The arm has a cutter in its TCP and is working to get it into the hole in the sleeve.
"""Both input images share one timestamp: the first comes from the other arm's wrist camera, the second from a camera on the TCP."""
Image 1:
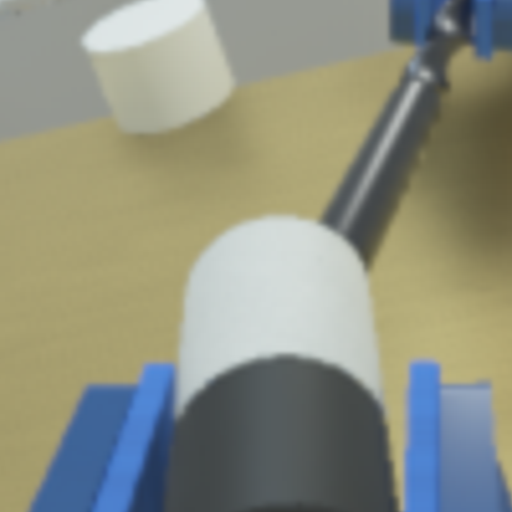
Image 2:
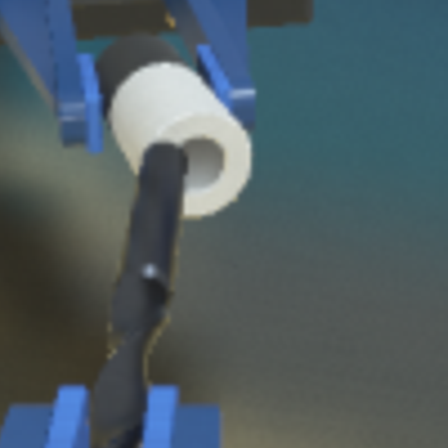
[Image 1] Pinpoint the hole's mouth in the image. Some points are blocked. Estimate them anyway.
(278,296)
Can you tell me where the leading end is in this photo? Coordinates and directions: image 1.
(332,267)
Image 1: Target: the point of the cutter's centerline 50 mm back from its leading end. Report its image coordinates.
(435,66)
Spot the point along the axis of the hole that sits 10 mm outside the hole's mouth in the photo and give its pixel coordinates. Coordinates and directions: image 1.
(277,243)
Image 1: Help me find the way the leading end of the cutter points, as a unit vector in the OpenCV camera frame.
[-0.19, 0.32, -0.93]
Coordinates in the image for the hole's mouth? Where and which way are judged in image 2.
(198,165)
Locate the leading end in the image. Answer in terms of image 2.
(164,160)
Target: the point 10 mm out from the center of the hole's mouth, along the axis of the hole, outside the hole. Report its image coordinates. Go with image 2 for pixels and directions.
(218,194)
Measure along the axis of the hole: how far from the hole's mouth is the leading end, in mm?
1.0 mm
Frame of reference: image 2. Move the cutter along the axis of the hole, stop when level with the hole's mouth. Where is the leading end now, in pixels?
(163,157)
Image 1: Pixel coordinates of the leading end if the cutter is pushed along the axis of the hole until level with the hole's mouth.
(333,273)
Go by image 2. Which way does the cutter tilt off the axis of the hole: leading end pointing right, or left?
Right
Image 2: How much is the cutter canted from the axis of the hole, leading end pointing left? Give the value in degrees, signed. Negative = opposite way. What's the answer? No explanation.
-18
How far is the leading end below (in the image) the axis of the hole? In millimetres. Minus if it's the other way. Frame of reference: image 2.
-2.0
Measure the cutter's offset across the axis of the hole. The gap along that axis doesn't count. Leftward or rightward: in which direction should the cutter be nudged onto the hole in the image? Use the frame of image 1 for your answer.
Leftward
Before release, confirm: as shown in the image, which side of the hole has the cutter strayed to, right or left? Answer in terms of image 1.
Right
